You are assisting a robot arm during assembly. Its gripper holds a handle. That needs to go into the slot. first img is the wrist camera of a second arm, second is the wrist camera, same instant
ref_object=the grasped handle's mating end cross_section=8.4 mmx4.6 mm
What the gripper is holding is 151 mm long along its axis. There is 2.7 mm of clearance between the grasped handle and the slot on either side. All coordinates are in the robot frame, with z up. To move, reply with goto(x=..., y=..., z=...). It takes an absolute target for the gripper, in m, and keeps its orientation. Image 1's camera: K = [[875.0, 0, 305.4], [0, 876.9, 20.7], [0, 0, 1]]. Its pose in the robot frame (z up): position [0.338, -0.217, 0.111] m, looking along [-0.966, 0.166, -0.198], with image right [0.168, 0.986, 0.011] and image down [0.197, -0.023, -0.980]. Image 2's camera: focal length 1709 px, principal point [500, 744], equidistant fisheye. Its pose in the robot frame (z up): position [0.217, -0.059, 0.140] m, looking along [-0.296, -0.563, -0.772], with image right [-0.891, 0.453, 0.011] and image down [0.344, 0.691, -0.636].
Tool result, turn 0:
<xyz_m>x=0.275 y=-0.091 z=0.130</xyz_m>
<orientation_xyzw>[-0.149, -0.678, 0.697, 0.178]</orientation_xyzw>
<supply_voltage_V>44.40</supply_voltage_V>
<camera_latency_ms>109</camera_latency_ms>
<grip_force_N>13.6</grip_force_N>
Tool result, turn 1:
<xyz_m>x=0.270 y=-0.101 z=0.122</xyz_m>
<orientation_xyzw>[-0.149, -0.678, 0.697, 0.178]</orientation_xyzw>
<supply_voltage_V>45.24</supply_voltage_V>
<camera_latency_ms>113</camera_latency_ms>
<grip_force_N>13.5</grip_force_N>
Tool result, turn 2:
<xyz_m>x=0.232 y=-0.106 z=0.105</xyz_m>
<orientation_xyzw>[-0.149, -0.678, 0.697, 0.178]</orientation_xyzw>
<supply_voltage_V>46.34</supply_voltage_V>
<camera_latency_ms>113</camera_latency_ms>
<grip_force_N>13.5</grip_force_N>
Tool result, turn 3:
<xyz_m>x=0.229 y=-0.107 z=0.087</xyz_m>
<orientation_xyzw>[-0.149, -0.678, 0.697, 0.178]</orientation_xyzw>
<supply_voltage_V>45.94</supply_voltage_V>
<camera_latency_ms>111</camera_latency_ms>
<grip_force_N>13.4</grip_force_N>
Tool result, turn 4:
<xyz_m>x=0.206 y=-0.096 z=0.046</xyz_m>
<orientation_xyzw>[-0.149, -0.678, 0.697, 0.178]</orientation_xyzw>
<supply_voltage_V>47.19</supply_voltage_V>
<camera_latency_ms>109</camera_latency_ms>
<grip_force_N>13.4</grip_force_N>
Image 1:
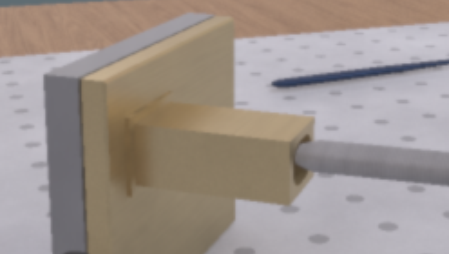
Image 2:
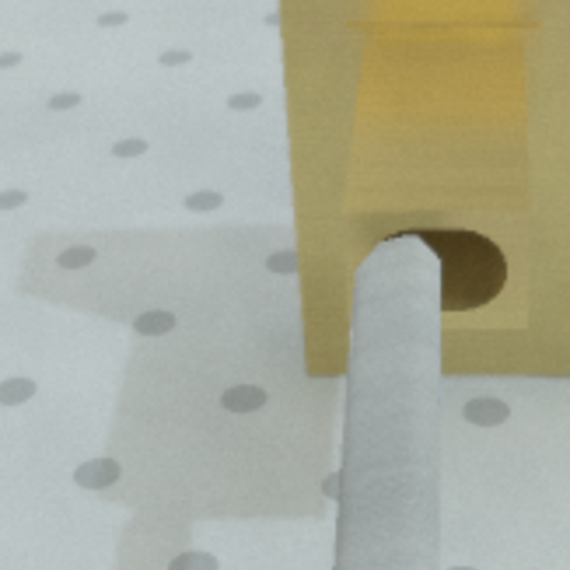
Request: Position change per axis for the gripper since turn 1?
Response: x=-0.064 y=0.005 z=-0.076
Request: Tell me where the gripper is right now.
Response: x=0.206 y=-0.096 z=0.046
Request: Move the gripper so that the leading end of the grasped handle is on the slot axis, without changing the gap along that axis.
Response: goto(x=0.203, y=-0.094, z=0.043)
